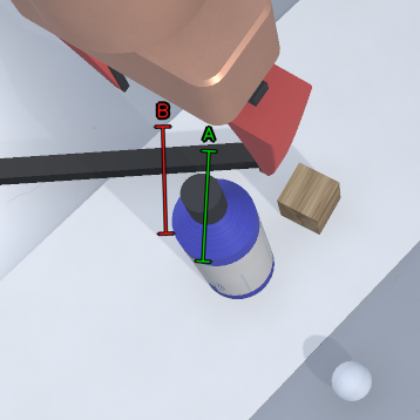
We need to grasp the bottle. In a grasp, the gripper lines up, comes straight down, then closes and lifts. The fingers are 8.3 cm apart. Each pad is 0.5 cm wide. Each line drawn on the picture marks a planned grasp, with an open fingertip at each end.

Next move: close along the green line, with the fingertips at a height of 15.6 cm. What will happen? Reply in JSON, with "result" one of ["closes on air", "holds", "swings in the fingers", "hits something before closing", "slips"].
{"result": "holds"}
